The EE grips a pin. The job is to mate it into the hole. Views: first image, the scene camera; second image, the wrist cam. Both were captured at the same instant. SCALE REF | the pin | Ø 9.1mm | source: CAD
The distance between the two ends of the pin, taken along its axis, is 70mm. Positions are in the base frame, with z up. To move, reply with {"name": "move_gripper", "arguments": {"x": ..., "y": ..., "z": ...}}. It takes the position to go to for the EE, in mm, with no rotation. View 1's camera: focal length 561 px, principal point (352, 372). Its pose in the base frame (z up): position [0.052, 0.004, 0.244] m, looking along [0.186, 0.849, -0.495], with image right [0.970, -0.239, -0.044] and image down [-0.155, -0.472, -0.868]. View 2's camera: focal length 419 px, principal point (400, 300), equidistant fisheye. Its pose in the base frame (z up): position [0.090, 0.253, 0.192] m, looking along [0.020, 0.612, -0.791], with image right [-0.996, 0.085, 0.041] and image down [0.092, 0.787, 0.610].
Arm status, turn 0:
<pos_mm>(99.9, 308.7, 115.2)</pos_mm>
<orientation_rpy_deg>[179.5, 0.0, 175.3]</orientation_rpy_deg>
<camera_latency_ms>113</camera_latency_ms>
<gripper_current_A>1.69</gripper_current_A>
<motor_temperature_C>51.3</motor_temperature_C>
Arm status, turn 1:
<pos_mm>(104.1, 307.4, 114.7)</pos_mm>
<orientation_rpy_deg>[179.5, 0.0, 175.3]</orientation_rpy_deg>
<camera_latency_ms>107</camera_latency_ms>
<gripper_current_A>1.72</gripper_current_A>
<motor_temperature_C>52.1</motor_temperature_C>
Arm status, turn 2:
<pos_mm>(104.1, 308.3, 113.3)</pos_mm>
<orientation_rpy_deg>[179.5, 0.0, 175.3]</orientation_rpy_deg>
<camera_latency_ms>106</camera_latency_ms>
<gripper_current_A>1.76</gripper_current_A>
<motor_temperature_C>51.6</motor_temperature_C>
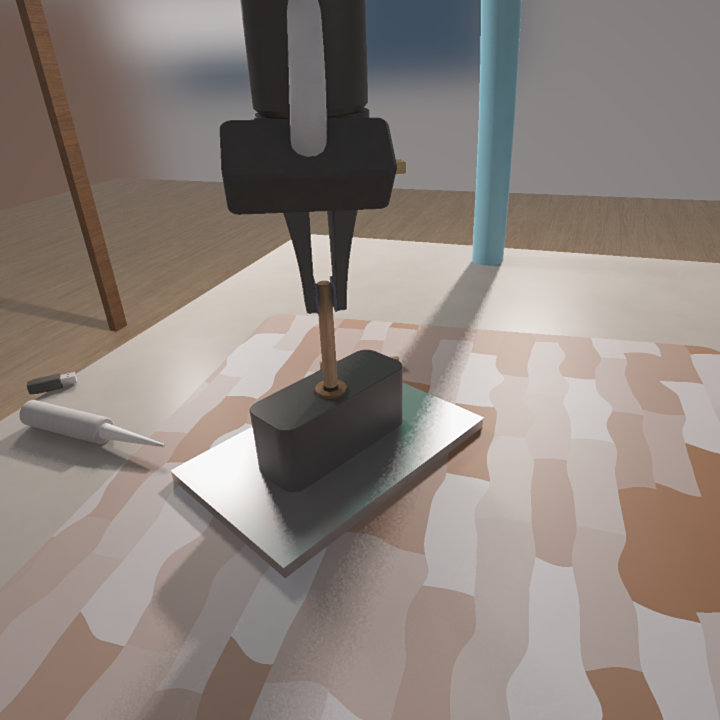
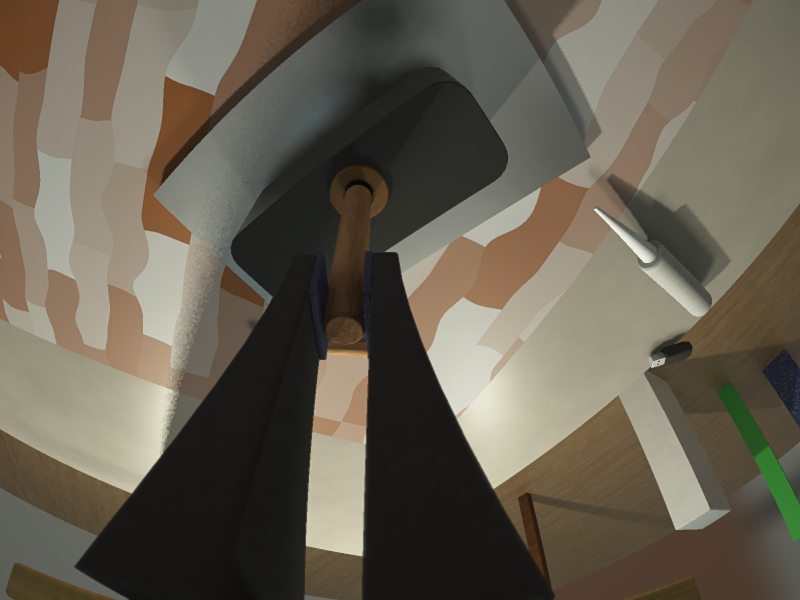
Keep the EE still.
{"name": "move_gripper", "arguments": {"x": 104.1, "y": 308.3, "z": 113.3}}

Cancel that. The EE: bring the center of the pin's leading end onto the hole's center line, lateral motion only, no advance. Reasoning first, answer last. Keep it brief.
Now at (104.1, 308.3, 113.3)
Move by (-0.1, -0.3, 0.0)
x: 104.1 - 0.1 = 104.0
y: 308.3 - 0.3 = 308.0
z: 113.3 + 0.0 = 113.3
So: {"name": "move_gripper", "arguments": {"x": 104.0, "y": 308.0, "z": 113.3}}

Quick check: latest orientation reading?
[179.5, 0.0, 175.3]
